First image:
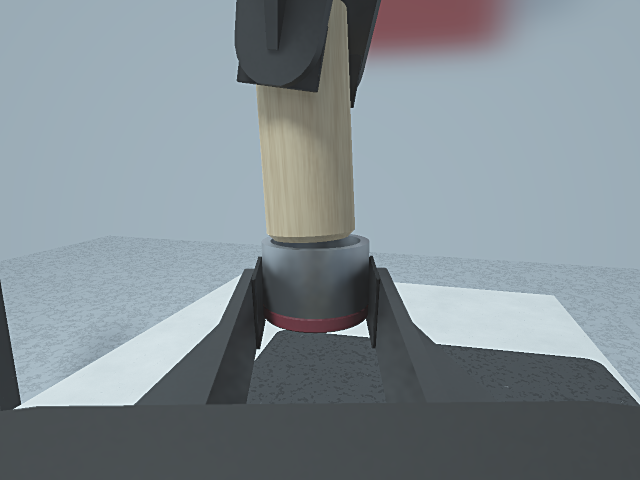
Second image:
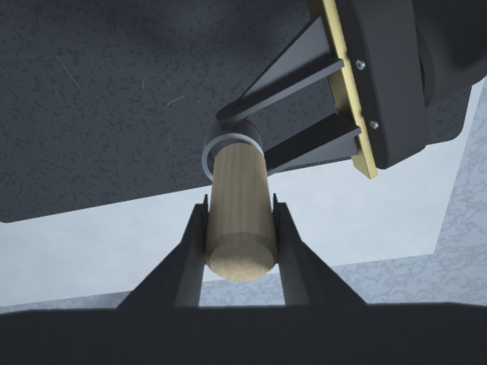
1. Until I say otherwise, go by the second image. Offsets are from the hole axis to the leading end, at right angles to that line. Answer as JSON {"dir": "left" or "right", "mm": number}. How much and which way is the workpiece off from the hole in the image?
{"dir": "right", "mm": 3.6}

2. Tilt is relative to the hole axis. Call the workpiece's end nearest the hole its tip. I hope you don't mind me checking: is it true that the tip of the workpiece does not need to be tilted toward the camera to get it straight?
Yes

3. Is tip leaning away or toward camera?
toward

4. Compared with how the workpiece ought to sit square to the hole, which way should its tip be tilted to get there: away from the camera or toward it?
Away from the camera
